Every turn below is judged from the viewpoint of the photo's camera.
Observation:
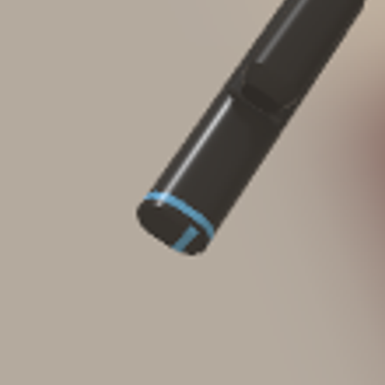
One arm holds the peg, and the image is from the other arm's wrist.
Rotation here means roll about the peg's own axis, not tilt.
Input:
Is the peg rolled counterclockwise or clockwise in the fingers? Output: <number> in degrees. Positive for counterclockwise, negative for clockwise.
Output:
-3

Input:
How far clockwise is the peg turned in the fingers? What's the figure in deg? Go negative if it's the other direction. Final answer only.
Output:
3
